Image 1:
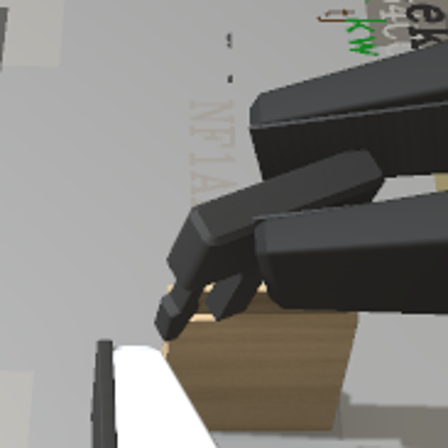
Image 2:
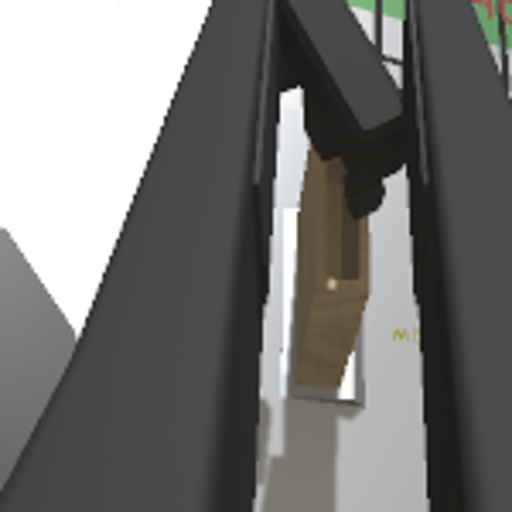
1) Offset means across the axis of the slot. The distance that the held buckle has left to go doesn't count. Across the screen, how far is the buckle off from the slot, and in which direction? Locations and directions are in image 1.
6.2 mm to the left

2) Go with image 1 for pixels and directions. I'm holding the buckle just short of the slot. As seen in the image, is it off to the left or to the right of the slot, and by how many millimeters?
To the left, 6.2 mm

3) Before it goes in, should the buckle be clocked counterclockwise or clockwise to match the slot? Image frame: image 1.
clockwise

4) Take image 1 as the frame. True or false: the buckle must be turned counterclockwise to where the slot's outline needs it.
False

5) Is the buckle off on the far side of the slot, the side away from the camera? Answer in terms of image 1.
No

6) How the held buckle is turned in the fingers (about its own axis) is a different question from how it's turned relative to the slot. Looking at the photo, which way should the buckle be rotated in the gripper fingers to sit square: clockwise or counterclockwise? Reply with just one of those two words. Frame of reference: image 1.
clockwise

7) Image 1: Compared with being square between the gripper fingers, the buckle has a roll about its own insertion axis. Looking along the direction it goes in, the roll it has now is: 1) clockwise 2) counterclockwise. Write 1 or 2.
2

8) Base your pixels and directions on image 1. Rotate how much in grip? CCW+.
-28°

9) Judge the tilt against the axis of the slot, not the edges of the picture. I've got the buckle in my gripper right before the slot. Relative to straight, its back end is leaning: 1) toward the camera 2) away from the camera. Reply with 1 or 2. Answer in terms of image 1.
1

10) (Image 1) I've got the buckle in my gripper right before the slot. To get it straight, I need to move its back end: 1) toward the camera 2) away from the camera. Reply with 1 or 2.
2

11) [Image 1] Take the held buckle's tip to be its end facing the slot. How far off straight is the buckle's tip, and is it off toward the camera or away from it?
5°, away from the camera

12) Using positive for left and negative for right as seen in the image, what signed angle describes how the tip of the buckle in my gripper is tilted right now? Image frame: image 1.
12°
